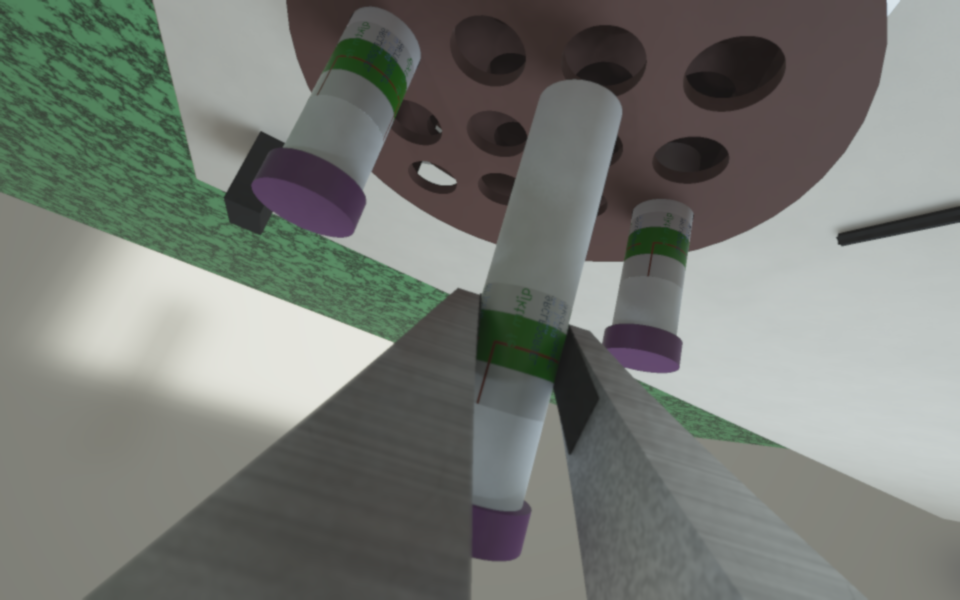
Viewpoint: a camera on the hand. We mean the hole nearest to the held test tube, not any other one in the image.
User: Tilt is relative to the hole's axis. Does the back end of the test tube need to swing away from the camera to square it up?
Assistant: No
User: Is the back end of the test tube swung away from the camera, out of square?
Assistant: Yes
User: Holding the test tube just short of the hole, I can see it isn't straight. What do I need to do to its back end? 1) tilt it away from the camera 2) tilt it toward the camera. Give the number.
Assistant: 2
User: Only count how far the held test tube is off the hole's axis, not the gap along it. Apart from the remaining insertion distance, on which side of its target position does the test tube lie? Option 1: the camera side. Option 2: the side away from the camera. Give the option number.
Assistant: 2
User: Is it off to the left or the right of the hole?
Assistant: left
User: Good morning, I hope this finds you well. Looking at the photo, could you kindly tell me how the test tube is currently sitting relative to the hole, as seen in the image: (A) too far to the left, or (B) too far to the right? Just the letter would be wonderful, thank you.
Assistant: A
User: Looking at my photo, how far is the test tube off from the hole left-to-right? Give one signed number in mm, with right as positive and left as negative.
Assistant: -3.5 mm
